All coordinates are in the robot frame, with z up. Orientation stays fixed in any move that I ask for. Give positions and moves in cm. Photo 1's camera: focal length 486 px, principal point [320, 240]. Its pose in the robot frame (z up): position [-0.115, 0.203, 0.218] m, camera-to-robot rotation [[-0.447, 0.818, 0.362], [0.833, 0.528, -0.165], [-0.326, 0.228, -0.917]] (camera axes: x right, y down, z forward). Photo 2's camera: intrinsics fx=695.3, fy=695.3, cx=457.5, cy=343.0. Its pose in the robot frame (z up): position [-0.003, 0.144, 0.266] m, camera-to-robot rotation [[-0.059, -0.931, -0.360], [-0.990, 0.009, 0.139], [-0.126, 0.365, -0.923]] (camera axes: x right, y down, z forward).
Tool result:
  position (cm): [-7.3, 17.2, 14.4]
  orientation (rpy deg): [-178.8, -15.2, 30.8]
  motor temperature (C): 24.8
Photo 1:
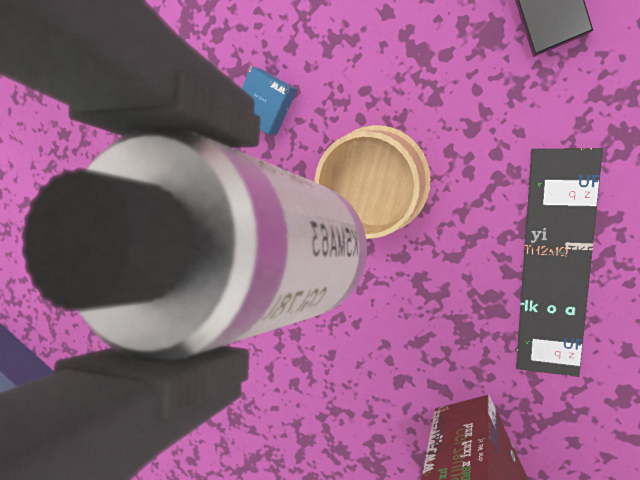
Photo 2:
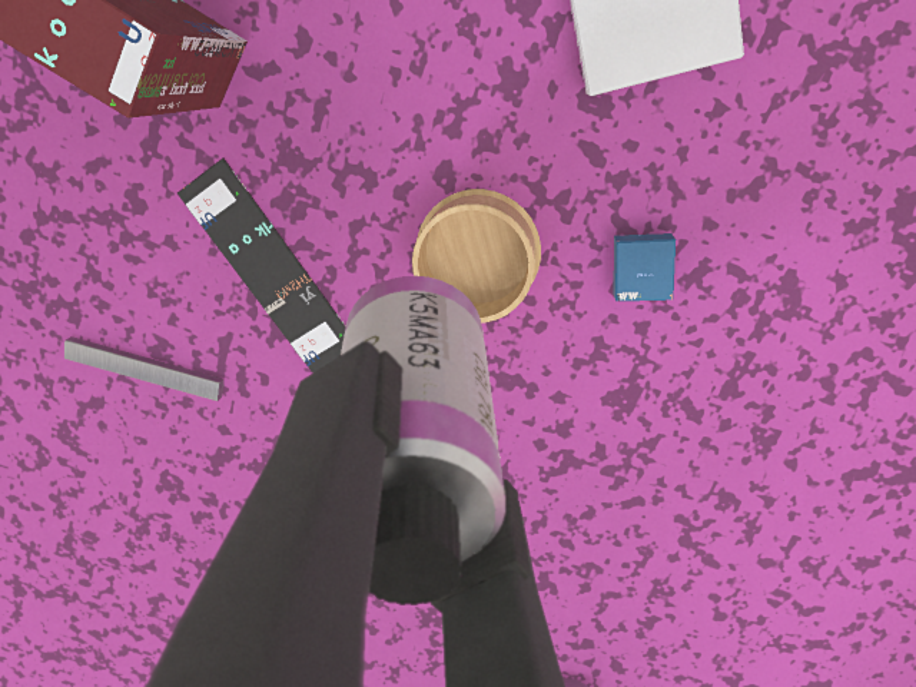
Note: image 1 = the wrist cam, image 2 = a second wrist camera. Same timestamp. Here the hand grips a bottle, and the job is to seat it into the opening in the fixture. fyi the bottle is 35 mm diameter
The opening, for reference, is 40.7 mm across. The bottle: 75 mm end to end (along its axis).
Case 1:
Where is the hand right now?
[-7.3, 17.2, 14.4]
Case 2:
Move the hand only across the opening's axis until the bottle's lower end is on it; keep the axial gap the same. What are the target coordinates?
[-7.7, 16.6, 14.4]
